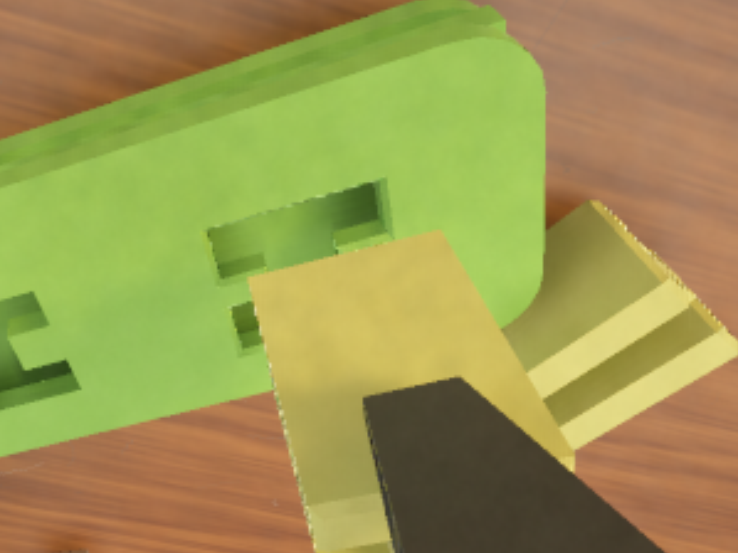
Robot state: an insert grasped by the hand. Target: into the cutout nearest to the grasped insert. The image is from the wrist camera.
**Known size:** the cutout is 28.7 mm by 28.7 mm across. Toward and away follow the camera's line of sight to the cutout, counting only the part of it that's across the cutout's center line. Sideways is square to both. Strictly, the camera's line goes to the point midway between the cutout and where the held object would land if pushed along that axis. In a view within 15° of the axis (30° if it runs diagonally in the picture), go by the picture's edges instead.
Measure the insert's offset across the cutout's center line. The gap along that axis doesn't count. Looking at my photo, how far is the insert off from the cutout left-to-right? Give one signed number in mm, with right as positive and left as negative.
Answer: +3.8 mm

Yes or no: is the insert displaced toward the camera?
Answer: Yes

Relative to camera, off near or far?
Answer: Near
